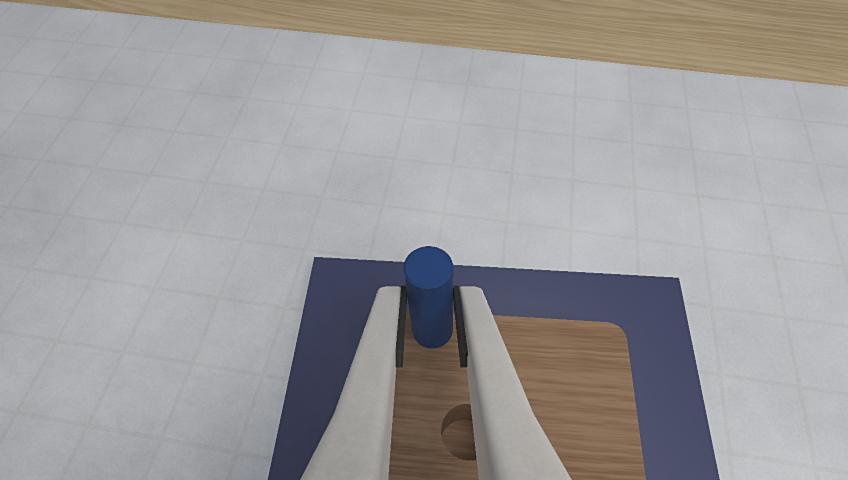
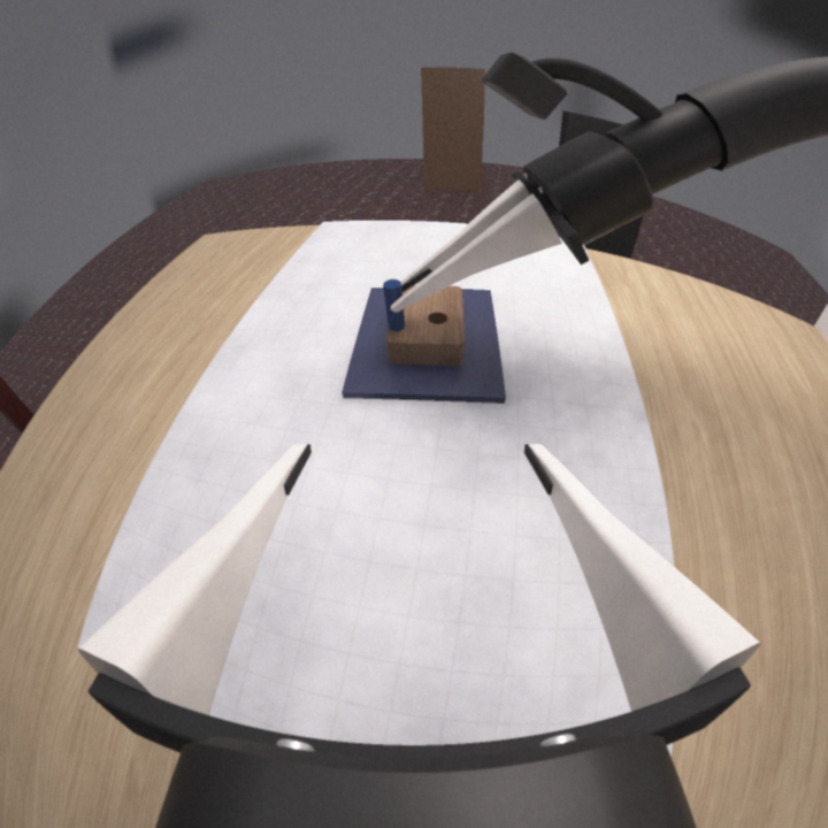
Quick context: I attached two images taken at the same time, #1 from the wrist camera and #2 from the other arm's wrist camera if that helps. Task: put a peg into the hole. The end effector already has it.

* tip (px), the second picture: (397, 326)
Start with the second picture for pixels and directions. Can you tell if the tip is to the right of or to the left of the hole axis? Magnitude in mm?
left, 31.9 mm
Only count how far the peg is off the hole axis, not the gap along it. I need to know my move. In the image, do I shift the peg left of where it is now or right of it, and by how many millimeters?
Right of it, 31.9 mm
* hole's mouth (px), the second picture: (437, 318)
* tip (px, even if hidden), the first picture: (432, 330)
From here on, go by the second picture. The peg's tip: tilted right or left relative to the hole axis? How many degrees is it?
right, 2 degrees
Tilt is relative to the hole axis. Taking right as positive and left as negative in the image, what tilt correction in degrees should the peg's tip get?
-2°
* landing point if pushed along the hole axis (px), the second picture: (397, 326)
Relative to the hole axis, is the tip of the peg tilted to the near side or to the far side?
far side
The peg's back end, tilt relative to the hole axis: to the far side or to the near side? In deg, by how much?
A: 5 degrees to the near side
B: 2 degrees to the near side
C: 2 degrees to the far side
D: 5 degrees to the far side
B
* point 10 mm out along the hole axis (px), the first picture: (470, 422)
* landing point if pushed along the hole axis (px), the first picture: (432, 330)
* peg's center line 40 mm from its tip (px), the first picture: (428, 266)
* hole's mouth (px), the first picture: (468, 431)
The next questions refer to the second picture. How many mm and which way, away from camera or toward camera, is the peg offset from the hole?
9.9 mm toward the camera.
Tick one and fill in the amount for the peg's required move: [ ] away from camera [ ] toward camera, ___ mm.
Away from camera, 9.9 mm
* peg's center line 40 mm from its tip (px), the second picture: (391, 283)
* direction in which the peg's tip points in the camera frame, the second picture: [0.06, 0.59, 0.80]
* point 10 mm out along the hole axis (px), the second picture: (437, 307)
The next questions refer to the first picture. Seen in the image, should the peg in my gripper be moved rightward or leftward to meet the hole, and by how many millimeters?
Rightward, 13.7 mm
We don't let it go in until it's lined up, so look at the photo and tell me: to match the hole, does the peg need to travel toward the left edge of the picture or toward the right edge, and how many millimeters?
Toward the right edge, 13.7 mm
